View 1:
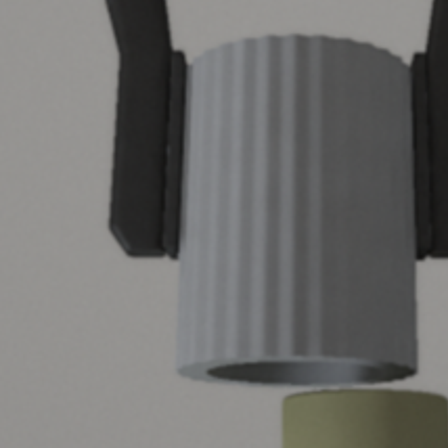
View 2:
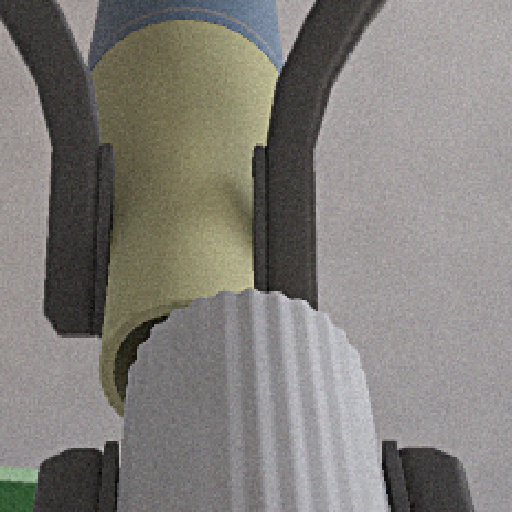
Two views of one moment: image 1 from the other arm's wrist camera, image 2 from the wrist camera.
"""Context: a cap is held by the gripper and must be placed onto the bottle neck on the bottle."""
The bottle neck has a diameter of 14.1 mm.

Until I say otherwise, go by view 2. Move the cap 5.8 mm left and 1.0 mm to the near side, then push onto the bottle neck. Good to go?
Yes. It's already straight, so go ahead.
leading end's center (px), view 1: (296, 373)
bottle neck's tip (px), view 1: (365, 398)
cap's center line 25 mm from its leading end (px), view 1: (298, 94)
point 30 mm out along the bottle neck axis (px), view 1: (361, 61)
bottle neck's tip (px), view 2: (179, 371)
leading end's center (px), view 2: (246, 395)
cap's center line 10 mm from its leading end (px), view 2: (250, 473)
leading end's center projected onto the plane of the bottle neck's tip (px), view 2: (245, 380)
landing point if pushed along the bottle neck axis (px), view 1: (296, 399)
